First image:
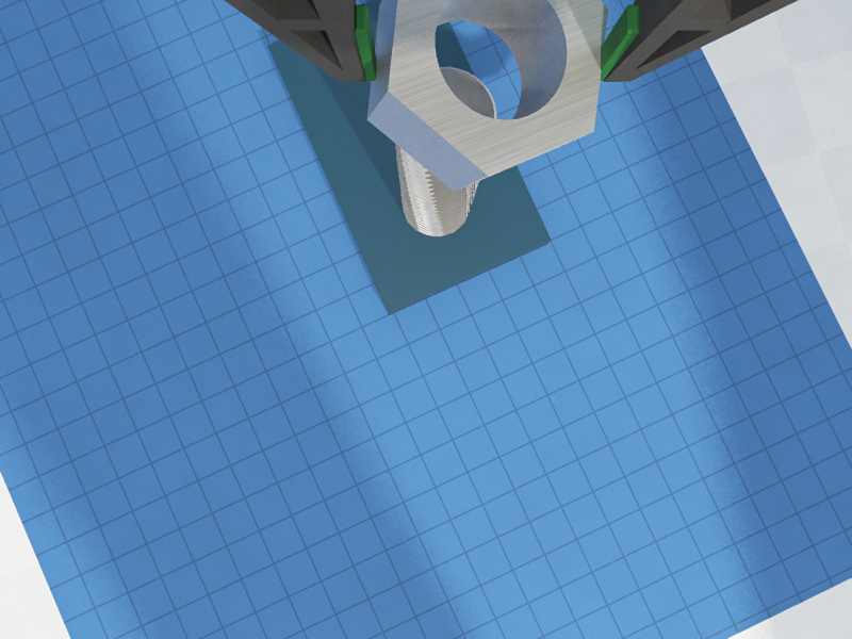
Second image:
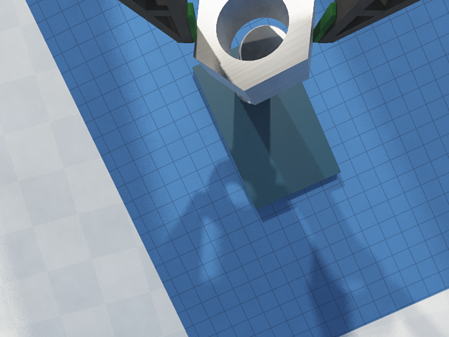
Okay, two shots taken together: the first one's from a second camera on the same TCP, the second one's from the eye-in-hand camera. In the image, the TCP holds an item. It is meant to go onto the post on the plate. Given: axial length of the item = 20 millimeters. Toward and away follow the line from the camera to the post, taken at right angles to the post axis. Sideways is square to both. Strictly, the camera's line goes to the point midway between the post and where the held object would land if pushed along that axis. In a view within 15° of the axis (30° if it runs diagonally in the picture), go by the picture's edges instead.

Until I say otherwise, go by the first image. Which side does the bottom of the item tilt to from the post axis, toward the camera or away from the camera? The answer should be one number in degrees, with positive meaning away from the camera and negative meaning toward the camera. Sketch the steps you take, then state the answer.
Bottom at [465, 82]
20 mm back along its center line: [502, 48]
If it were straight, that would be at [473, 33]
The difference has a component of 9.1 px toward the camera
At about 5.59 px/mm, that's 9.1 / 5.59 = 1.6 mm
Its top leans asin(1.6 / 20) = 5° that way, so its bottom points away from the camera
Answer: +5
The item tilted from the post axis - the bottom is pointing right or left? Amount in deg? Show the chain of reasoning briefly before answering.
Bottom at [465, 82]
20 mm back along its center line: [502, 48]
If it were straight, that would be at [473, 33]
The difference has a component of 30.3 px right
At about 5.76 px/mm, that's 30.3 / 5.76 = 5.3 mm
Its top leans asin(5.3 / 20) = 15° that way, so its bottom points left
Answer: Left, 15°
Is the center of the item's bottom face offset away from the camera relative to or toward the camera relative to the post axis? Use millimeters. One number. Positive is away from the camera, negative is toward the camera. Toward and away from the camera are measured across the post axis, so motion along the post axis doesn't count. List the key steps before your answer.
The first image: bottom at [465, 82], post at [445, 116]
The second image: bottom at [261, 48], post at [266, 52]
Let g be the gap along the axis, d the offset away from the first image's camera, and s the offset to the right in the first image
s ≈ 3.2 mm
In the first image it looks 6.9 mm out along the axis: 0.36 g + 0.93 d - 0.03 s = 6.9
In the second image it looks 0.4 mm out along the axis: 0.28 g - 0.93 d - 0.24 s = 0.4
Solving: g = 12.8 mm, d = 2.6 mm
Answer: +2.6
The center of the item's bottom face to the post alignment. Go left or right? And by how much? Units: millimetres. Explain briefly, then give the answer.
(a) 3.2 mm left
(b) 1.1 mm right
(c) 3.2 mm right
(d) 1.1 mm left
Bottom at [465, 82], post at [445, 116]
Gap along the axis ≈ 12.7 mm
Pushed straight on, it lands at [461, 106]
Its miss has a component of 14.3 px right
Scale that way ≈ 4.48 px/mm
Offset = 14.3 / 4.48 = 3.2 mm
Answer: a
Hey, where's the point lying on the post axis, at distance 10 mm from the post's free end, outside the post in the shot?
[447, 98]
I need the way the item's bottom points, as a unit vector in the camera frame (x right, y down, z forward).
[-0.26, -0.06, 0.96]
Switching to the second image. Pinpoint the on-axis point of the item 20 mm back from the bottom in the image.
[251, 24]
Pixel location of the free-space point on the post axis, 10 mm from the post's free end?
[269, 45]
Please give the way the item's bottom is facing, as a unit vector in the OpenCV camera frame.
[0.26, 0.06, 0.96]
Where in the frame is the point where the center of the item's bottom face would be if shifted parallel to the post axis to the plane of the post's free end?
[258, 57]
